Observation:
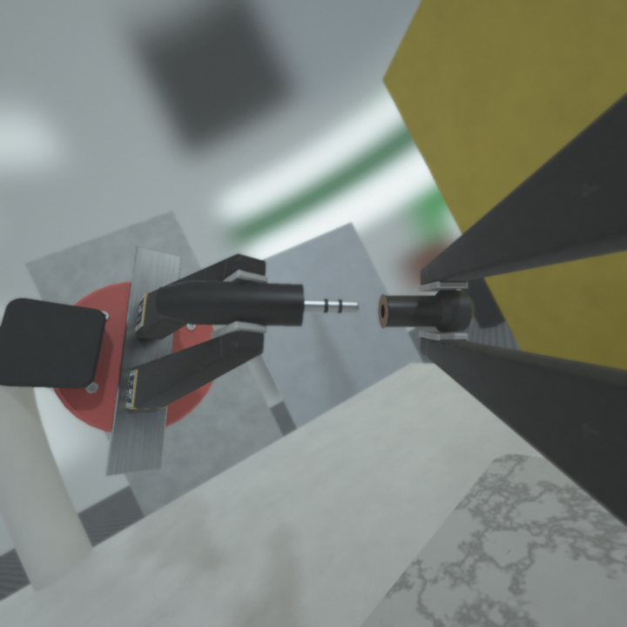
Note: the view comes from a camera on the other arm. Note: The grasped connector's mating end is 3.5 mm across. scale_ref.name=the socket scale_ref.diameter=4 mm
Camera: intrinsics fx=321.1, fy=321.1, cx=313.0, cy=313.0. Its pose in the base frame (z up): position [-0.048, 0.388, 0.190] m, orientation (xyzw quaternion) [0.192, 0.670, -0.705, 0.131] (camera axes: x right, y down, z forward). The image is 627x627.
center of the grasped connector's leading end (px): (357, 306)
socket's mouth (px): (382, 311)
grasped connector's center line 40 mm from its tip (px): (190, 302)
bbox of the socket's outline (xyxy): [380, 304, 385, 318]
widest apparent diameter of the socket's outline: 14 px
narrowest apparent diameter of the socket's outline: 4 px
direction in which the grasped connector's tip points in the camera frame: [0.99, 0.02, 0.14]
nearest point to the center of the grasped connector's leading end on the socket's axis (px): (350, 311)
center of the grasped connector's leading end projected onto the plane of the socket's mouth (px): (392, 306)
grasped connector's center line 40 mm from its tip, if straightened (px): (193, 307)
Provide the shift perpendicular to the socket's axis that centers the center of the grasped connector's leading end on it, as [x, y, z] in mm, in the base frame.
[0.2, -8.7, -0.5]
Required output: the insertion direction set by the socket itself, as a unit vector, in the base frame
[-0.90, 0.00, -0.44]
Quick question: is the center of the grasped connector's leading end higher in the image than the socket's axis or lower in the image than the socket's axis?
higher
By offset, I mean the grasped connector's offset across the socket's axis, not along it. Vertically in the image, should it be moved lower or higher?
Lower
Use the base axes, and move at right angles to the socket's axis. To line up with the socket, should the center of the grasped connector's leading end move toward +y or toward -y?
-y
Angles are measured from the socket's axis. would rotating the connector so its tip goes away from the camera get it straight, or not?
no
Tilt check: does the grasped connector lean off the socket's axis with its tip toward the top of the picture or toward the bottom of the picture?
down
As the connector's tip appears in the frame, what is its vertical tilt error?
Tip tilted down
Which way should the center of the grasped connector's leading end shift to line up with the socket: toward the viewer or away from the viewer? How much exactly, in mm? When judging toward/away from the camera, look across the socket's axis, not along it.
away, 8.6 mm
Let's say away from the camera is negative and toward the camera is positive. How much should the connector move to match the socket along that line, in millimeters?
-8.6 mm
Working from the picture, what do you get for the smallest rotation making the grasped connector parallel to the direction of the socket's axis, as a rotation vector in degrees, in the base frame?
[2, 1, -4]
